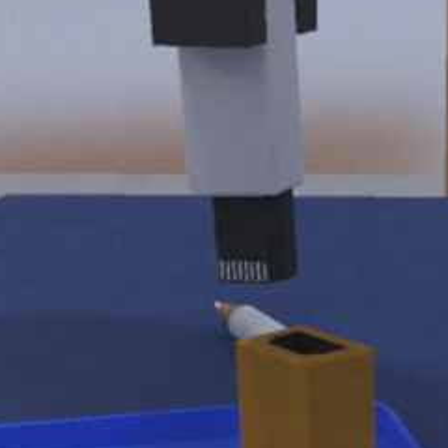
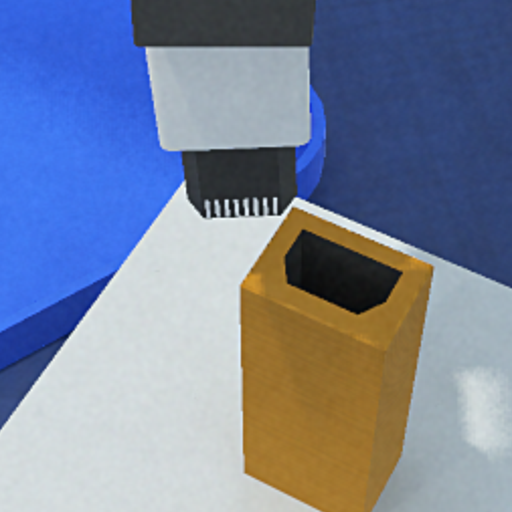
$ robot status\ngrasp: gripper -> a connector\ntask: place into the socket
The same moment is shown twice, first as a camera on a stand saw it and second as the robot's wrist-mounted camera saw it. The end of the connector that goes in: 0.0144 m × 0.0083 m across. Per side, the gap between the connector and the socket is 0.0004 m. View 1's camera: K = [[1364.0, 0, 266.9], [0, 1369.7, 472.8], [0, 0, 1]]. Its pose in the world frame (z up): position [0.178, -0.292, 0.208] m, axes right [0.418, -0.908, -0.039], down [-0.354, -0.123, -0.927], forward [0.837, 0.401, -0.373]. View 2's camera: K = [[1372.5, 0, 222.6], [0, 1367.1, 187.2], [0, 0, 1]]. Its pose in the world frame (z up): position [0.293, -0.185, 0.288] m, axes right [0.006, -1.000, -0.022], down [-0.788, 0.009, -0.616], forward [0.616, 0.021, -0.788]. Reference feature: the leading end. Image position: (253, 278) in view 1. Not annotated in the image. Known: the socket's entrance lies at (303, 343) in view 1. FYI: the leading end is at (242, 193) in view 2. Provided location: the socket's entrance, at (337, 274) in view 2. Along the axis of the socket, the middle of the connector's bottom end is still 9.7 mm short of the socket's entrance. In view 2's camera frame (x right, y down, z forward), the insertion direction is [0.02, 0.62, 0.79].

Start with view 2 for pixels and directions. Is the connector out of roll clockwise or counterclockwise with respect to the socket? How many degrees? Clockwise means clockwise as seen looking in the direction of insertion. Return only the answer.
Counterclockwise, 29°

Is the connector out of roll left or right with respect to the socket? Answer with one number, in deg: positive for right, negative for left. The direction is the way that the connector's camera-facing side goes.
29

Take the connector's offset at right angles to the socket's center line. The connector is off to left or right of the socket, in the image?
Left

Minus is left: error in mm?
-12.9 mm

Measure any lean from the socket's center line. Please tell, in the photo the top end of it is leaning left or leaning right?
left

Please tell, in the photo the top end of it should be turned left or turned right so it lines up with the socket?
right

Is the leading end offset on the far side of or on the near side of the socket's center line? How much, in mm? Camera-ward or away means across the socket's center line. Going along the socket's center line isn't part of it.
Far side, 5.8 mm

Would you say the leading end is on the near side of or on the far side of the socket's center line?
Far side
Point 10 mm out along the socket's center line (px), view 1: (302, 290)
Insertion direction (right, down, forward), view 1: [0.04, 0.93, 0.37]
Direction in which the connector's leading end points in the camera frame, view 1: [0.07, 0.94, 0.34]
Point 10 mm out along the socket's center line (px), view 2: (340, 230)
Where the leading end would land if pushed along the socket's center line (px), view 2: (243, 236)
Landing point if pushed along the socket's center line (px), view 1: (256, 329)

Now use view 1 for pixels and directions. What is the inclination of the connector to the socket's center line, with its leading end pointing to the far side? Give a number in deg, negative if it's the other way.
-2

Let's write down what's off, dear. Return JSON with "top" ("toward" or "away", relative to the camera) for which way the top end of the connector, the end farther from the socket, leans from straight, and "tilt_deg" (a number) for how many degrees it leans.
{"top": "away", "tilt_deg": 2}
